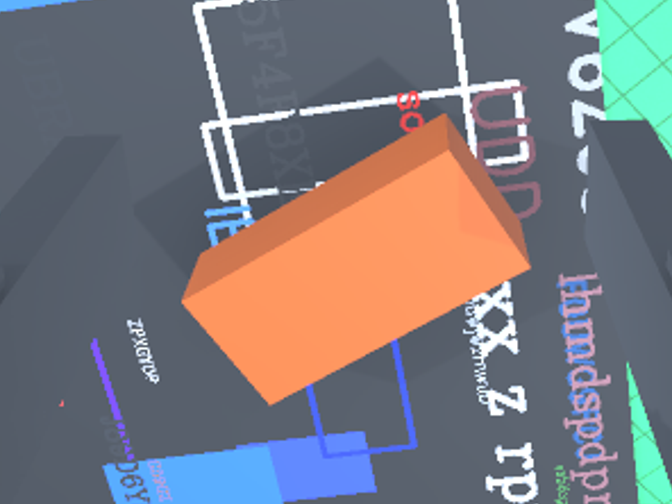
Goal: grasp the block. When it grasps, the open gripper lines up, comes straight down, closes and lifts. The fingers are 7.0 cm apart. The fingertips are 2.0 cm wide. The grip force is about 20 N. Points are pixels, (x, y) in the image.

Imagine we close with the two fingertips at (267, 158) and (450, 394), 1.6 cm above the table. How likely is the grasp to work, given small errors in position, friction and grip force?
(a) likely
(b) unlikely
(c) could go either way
c
